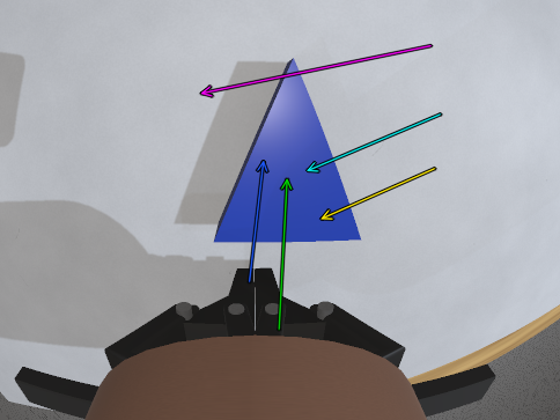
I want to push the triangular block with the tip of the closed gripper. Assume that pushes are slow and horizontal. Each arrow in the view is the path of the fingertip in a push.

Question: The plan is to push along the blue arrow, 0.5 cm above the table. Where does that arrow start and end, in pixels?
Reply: From (249, 281) to (263, 161)

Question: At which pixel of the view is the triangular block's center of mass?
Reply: (288, 178)

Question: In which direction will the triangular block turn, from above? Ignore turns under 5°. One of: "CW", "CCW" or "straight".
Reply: CW
